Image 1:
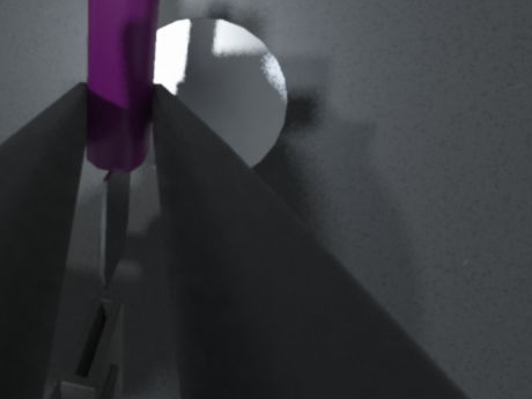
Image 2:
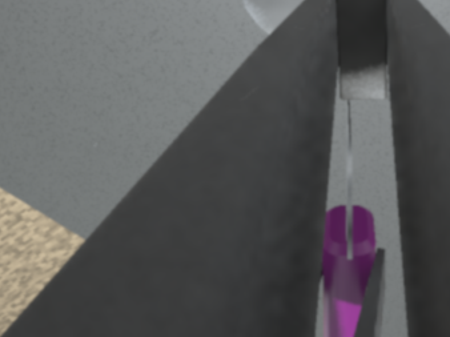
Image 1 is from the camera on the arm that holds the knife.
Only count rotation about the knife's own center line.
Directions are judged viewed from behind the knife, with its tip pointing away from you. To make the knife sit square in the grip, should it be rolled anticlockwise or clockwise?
Anticlockwise
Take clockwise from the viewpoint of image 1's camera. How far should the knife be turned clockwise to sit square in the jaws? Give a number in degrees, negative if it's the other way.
-14
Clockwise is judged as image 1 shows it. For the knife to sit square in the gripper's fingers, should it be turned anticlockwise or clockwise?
Anticlockwise
